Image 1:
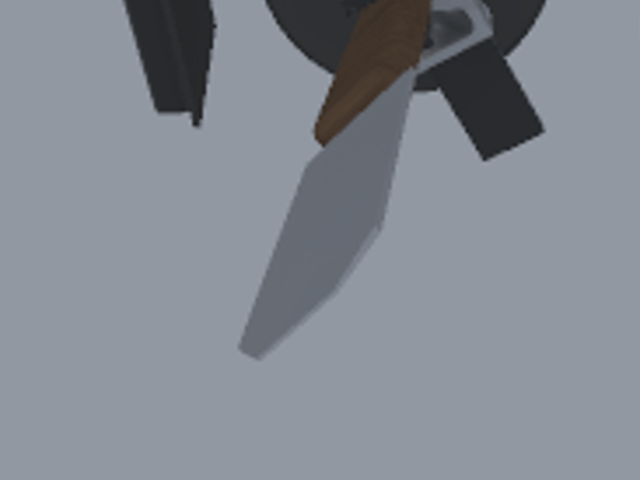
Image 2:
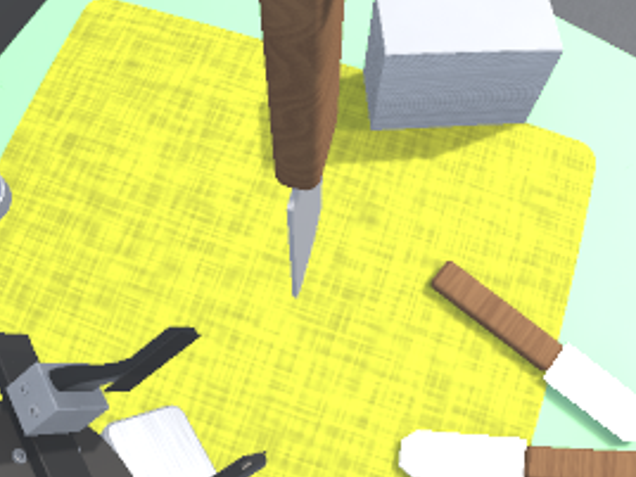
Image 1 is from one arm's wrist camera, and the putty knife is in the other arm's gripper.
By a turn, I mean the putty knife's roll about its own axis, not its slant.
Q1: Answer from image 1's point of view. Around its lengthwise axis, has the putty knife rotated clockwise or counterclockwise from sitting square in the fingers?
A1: counterclockwise
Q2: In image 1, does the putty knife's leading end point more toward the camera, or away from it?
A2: toward
